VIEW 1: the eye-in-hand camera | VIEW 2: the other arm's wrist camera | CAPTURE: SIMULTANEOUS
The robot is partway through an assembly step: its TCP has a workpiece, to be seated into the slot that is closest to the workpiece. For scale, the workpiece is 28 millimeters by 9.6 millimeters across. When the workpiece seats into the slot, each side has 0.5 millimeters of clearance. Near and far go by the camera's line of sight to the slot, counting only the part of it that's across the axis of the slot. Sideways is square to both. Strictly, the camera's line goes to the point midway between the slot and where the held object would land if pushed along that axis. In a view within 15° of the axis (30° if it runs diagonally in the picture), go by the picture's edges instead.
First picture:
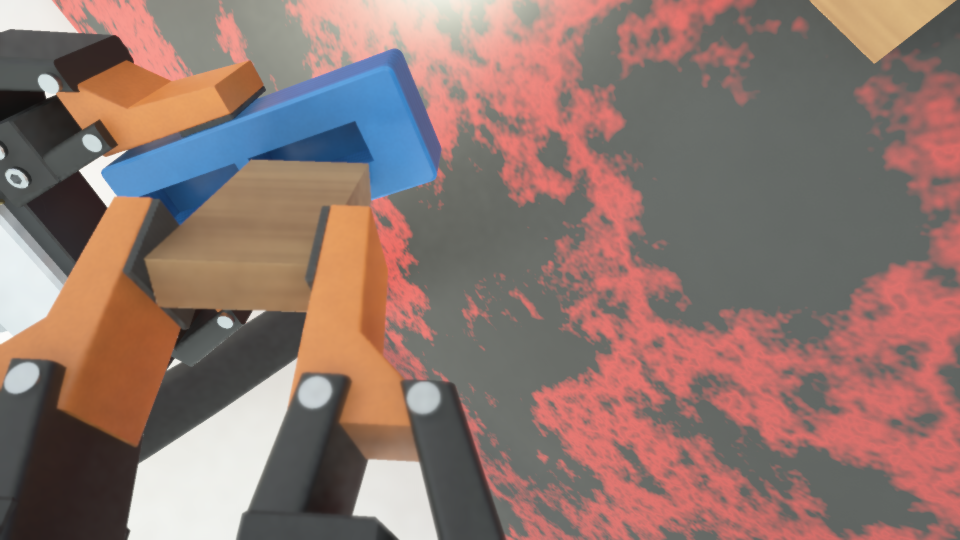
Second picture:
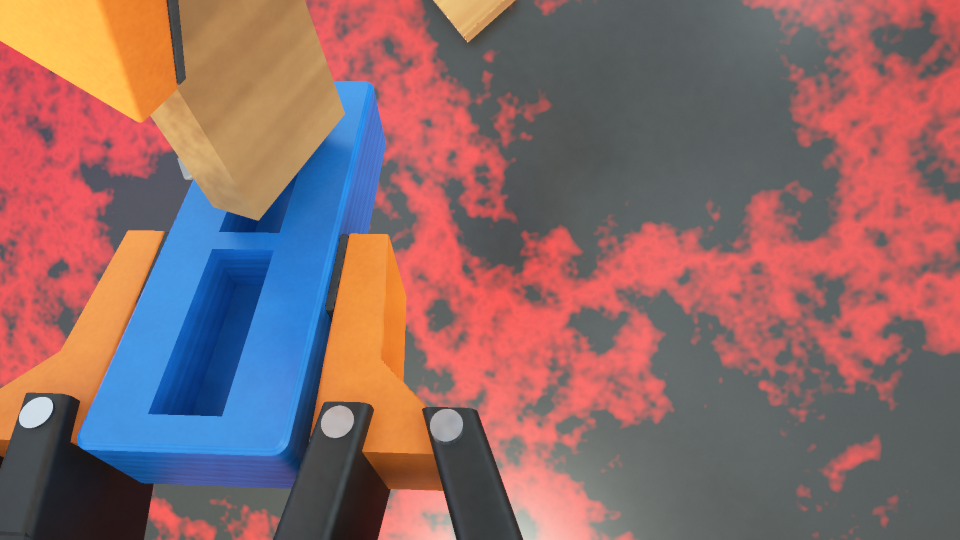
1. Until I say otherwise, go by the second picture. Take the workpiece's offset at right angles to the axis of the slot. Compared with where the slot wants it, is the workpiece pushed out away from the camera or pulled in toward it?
Pulled in
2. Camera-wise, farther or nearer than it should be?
Nearer
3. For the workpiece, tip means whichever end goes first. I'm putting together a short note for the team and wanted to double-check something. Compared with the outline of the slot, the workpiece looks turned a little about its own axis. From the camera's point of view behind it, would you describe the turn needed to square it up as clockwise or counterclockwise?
Counterclockwise
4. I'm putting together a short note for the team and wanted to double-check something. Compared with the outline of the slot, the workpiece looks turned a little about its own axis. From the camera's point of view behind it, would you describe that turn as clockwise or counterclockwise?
Clockwise
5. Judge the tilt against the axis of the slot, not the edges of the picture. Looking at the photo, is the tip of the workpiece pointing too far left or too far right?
It's pointing too far right.
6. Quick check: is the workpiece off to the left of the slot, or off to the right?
It's off to the right.
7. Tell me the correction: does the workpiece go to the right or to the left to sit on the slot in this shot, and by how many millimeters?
To the left, 3.0 millimeters
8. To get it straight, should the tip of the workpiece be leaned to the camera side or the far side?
Lean it 2° to the far side.
